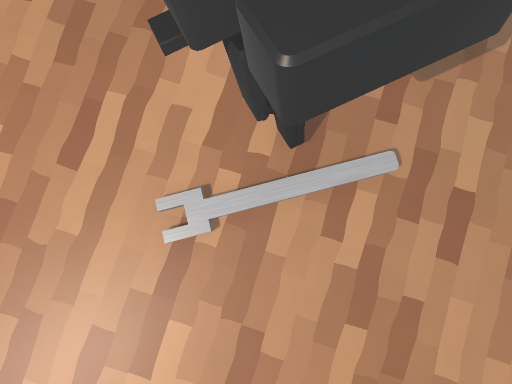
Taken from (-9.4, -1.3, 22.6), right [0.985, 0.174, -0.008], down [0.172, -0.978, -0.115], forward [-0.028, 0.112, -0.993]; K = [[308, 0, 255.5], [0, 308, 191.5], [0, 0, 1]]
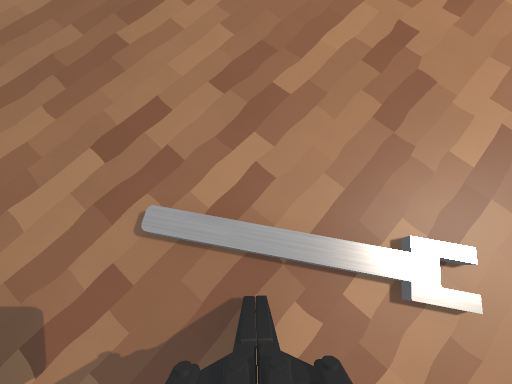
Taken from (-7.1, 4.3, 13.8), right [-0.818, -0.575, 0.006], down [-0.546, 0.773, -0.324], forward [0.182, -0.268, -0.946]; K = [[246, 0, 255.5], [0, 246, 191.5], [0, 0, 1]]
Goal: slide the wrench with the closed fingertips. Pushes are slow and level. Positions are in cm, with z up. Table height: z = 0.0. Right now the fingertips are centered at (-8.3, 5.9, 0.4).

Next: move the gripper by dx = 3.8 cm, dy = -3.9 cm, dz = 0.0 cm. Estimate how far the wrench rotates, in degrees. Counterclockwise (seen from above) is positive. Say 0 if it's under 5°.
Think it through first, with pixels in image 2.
The push goes from (255, 318) to (239, 211).
In image 2, it goes mostly up.
The center of mass is at (319, 250).
The push's line passes left of the center of mass.
Pushing up, left of the center of mass, turns it clockwise.
Answer: -19
